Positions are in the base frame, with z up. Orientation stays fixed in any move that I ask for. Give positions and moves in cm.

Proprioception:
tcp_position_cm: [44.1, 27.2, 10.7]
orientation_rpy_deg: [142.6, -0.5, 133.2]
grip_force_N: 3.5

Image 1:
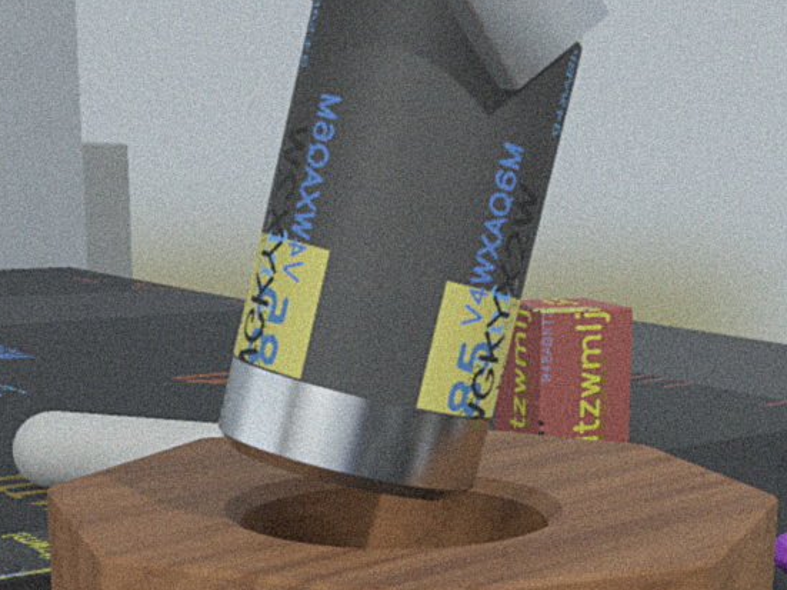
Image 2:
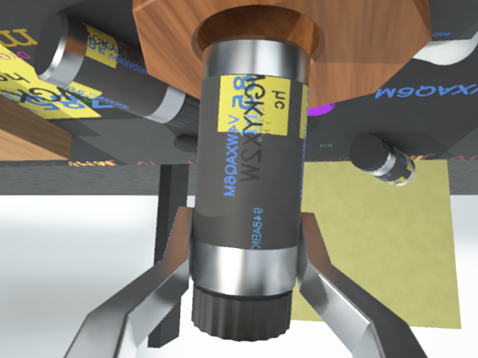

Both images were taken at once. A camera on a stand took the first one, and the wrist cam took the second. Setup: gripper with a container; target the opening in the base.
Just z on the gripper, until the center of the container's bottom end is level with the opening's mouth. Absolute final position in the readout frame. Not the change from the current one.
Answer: [44.1, 27.2, 10.1]
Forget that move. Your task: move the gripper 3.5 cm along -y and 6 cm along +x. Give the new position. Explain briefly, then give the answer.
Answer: Now at [44.1, 27.2, 10.7]
Move by [6.0, -3.5, 0.0]
x: 44.1 + 6.0 = 50.1
y: 27.2 - 3.5 = 23.7
z: 10.7 + 0.0 = 10.7
Answer: [50.1, 23.7, 10.7]
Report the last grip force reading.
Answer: 3.5 N
